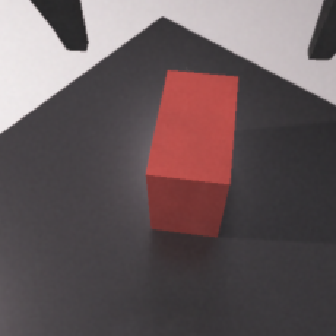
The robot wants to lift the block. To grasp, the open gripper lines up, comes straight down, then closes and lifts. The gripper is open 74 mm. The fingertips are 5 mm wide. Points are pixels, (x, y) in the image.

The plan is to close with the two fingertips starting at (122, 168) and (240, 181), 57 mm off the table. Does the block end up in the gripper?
Yes.
